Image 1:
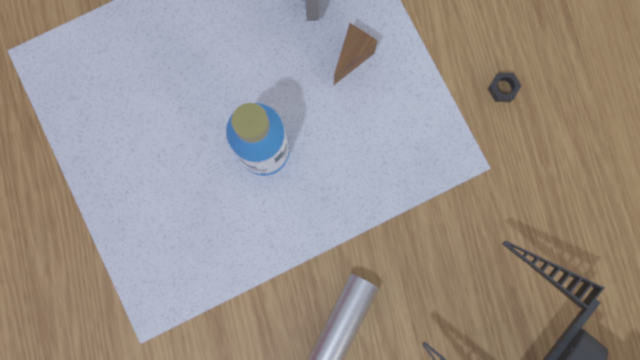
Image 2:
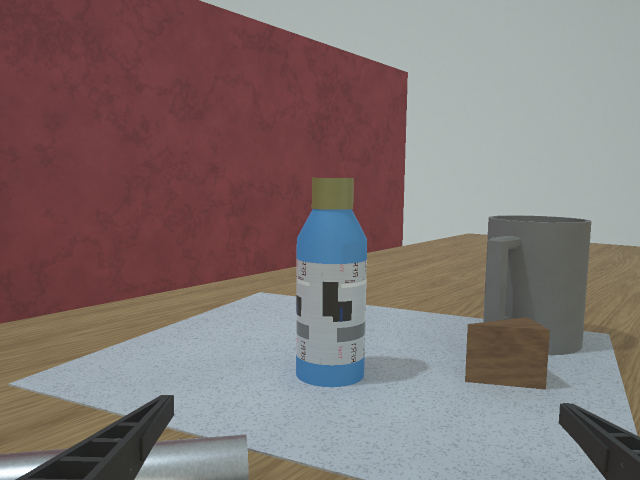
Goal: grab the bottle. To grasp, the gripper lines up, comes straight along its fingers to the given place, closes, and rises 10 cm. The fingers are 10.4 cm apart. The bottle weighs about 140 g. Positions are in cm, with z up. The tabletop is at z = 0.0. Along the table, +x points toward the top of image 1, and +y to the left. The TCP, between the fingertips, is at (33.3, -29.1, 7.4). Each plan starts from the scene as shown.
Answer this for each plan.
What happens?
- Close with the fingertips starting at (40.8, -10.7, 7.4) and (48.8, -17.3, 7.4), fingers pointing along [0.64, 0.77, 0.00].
The fingers miss it, and close on air.
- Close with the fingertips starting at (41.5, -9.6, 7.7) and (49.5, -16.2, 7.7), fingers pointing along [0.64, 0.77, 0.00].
It slips out as the fingers close.
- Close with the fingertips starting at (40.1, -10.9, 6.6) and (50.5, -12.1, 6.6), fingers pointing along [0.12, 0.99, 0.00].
It's held firmly, and lifts cleanly.
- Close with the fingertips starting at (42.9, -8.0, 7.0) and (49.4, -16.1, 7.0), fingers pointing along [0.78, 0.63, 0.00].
It's held firmly, and lifts cleanly.
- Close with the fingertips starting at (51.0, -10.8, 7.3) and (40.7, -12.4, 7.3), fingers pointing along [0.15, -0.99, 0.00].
It's held firmly, and lifts cleanly.
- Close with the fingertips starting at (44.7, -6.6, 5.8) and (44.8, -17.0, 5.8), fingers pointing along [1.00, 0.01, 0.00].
It slips out as the fingers close.
